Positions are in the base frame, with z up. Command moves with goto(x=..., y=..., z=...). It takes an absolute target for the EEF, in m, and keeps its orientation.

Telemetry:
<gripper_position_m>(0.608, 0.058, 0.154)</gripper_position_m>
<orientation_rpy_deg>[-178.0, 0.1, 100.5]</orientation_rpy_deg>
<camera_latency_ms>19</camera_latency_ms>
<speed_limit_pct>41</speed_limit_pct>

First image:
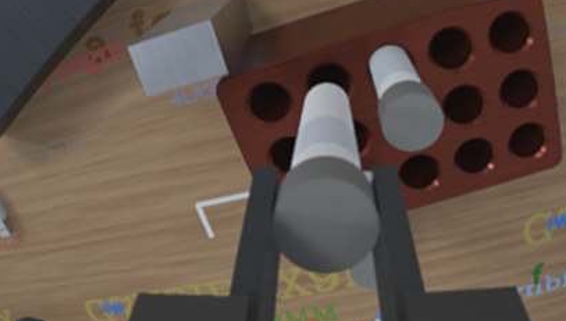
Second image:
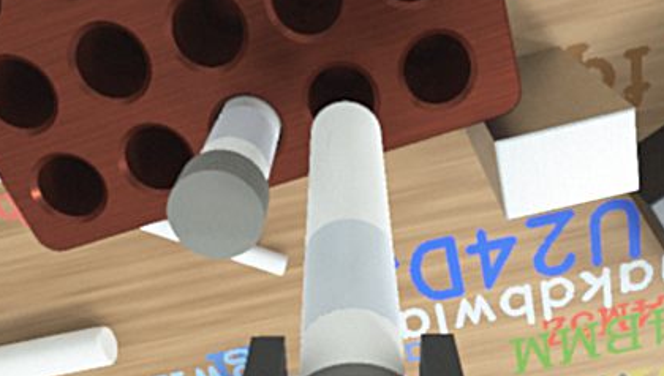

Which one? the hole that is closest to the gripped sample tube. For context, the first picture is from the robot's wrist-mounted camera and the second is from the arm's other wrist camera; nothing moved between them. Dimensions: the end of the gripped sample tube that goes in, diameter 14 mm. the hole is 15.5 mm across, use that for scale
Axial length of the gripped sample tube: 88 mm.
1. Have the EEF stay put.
goto(x=0.608, y=0.058, z=0.154)
